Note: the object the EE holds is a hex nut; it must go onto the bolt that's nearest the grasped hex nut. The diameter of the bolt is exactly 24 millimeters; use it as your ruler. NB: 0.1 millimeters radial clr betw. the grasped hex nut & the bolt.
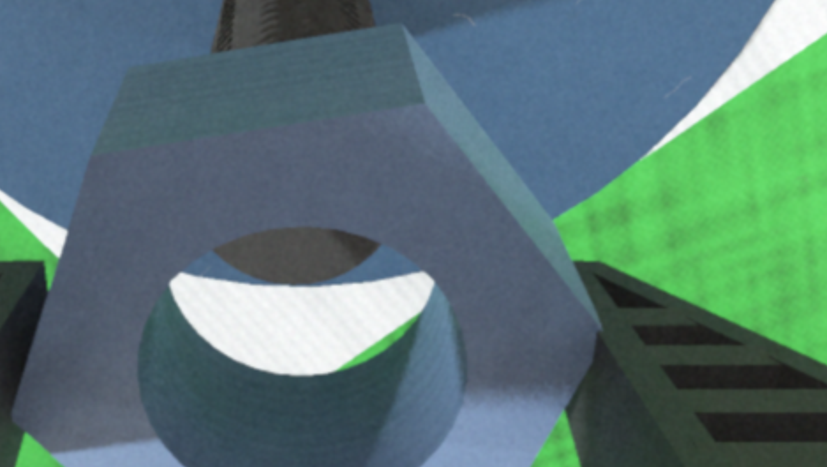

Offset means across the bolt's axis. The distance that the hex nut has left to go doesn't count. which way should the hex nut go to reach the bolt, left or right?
left
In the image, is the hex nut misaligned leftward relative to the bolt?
No
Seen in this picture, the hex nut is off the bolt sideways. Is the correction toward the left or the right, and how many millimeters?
Toward the left, 0.7 mm
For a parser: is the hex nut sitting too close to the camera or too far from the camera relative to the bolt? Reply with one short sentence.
It is too close to the camera.
